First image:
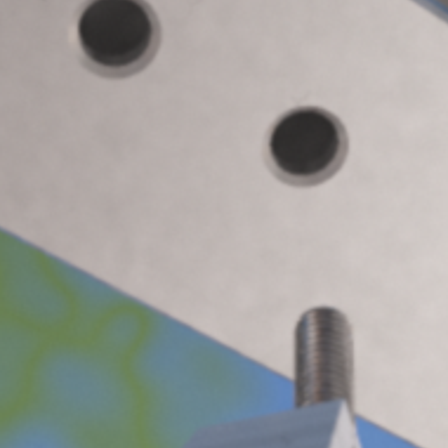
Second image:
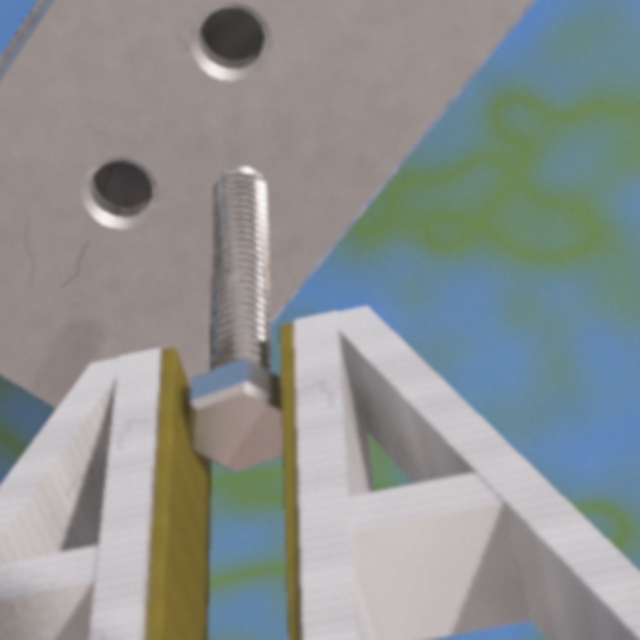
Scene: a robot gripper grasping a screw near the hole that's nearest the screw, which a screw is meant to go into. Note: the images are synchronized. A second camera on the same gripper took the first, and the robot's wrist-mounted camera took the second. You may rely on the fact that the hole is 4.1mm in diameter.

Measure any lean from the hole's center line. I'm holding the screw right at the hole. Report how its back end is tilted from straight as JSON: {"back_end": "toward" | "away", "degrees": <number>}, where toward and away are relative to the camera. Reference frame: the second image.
{"back_end": "away", "degrees": 7}

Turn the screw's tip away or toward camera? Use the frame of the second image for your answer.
away

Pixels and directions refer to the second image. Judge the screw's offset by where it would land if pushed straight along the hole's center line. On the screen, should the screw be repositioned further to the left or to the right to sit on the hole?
It should be repositioned further to the left.

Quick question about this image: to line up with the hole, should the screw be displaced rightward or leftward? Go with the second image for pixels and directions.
It should be displaced leftward.

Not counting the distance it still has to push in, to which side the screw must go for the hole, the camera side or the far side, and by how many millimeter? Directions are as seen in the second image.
To the camera side, 1.3 mm.

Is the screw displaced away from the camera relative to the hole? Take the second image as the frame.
Yes

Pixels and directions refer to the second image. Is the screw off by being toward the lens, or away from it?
Away from the lens, 1.3 mm.

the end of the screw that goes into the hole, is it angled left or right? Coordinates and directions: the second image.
left
